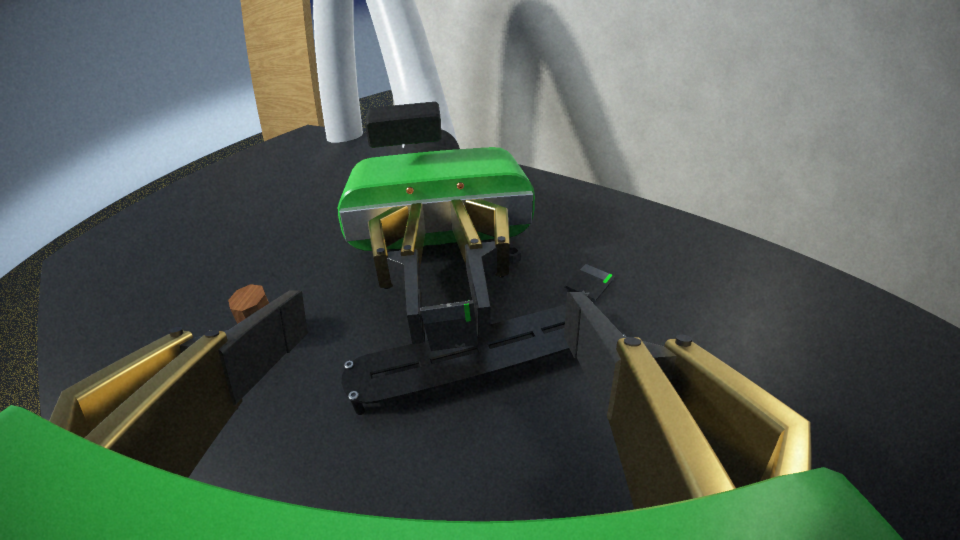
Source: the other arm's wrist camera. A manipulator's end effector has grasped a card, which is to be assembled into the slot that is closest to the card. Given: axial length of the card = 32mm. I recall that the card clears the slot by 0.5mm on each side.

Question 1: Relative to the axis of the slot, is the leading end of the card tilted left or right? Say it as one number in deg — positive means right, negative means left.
3
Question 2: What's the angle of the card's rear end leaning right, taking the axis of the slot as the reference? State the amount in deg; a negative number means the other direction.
-3
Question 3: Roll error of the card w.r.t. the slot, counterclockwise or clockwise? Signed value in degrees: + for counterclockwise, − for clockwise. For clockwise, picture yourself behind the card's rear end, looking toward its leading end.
-11
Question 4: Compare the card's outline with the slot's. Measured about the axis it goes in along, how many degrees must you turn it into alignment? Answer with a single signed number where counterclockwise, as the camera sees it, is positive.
+11 degrees
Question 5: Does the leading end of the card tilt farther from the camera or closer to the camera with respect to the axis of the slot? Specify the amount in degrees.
7° farther
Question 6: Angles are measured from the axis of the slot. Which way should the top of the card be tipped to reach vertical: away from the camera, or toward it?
away
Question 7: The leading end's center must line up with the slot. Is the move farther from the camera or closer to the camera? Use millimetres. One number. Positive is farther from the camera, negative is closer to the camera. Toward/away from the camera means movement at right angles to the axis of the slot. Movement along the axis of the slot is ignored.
0.1
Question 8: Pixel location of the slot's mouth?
(455, 354)
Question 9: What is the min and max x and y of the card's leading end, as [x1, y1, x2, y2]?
[430, 341, 478, 351]
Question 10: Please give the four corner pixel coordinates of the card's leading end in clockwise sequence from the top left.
(430, 348), (477, 341), (478, 344), (431, 351)
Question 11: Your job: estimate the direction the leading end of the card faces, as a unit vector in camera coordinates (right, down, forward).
[0.05, 0.72, 0.69]
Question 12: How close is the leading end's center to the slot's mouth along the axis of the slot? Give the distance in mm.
6.4 mm
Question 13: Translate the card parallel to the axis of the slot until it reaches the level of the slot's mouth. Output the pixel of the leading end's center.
(455, 355)
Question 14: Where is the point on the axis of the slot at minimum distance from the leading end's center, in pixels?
(454, 346)
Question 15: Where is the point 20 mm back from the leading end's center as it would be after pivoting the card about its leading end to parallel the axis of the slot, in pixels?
(451, 317)
